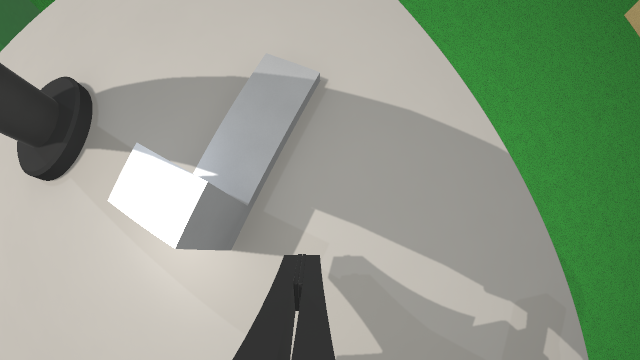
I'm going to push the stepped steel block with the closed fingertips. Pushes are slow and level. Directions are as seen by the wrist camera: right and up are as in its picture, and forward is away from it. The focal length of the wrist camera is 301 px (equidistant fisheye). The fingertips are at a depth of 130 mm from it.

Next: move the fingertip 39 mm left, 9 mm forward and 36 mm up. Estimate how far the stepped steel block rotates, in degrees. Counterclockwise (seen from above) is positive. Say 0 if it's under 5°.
0

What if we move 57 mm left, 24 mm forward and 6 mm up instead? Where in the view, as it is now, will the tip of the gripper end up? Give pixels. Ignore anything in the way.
[201, 238]

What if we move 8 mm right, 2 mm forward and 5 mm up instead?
[321, 254]

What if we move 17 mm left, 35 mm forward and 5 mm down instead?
[277, 256]

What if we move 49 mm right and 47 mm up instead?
[412, 159]

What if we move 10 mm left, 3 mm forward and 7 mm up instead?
[280, 250]

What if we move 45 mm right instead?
[401, 264]
